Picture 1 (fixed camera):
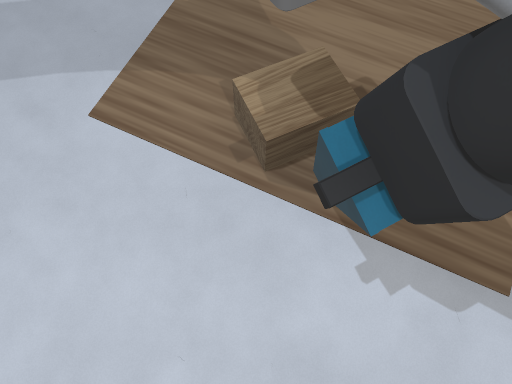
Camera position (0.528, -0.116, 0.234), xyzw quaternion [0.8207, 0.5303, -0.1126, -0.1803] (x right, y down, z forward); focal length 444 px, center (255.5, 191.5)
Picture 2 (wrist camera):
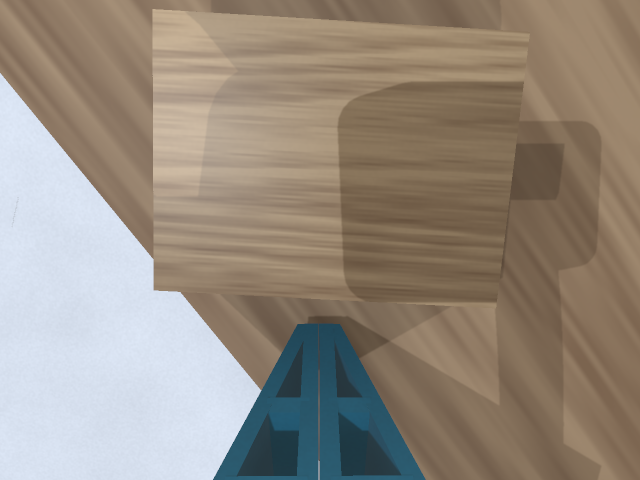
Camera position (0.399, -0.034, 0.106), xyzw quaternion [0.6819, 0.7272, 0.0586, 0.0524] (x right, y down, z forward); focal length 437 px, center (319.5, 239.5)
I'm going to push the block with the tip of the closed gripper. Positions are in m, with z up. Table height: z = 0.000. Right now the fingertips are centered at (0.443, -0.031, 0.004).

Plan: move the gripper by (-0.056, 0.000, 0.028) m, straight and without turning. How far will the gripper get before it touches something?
About 0.016 m

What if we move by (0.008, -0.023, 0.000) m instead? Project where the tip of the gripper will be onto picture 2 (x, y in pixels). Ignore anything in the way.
(221, 377)

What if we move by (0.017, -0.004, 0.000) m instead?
(298, 415)

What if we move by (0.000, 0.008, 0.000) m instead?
(352, 354)

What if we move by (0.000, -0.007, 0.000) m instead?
(289, 349)
